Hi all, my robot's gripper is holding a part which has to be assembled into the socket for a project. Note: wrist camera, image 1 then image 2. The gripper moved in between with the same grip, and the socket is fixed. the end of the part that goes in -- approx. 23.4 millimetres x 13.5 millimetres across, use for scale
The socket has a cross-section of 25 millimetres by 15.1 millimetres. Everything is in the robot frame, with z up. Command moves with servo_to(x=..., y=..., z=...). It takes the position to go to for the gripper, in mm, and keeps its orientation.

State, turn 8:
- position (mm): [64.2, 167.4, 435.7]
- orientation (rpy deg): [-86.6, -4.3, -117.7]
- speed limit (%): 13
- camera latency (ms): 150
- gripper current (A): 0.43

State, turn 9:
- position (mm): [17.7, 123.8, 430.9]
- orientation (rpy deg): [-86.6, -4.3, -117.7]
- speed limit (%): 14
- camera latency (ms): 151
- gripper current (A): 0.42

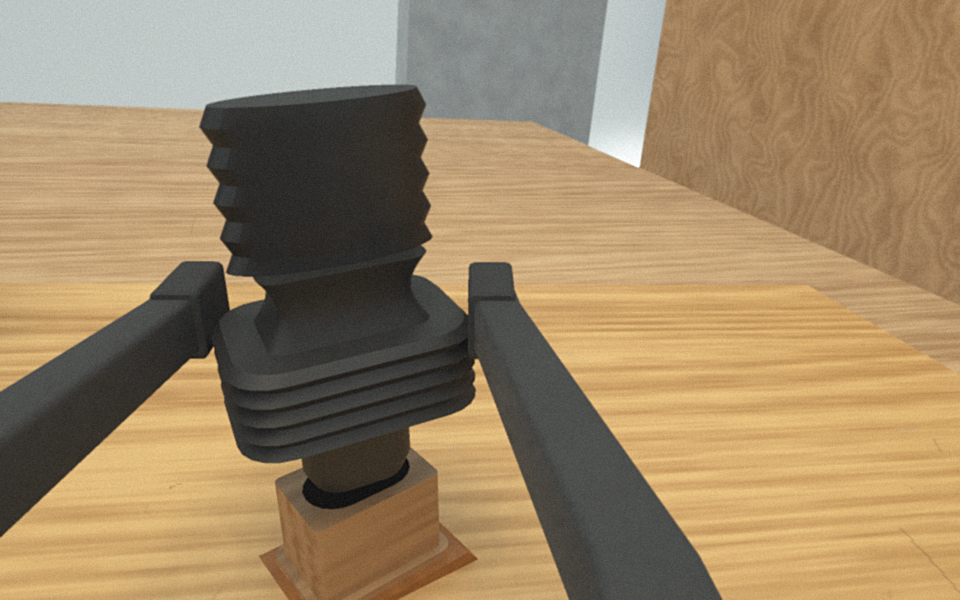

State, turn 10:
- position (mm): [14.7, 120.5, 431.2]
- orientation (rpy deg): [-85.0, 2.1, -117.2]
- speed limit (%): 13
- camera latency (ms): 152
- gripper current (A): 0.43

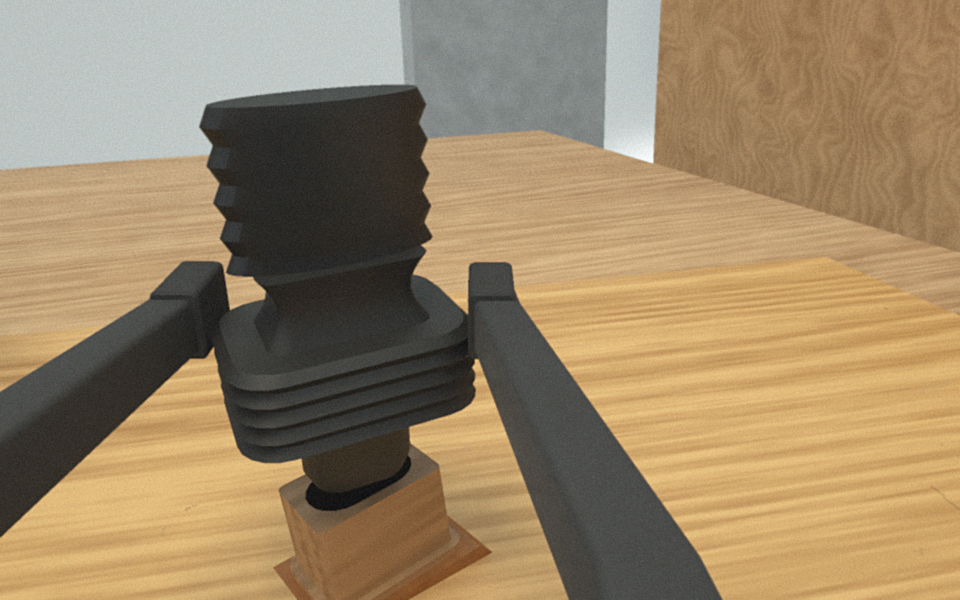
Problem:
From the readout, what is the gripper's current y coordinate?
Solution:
120.5 mm
